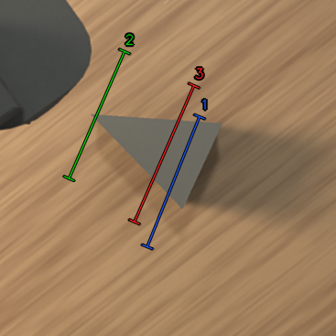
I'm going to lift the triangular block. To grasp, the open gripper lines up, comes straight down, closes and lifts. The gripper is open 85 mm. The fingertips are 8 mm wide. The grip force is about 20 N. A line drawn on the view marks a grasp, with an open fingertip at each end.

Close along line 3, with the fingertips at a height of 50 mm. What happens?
The fingers miss it, and close on air.
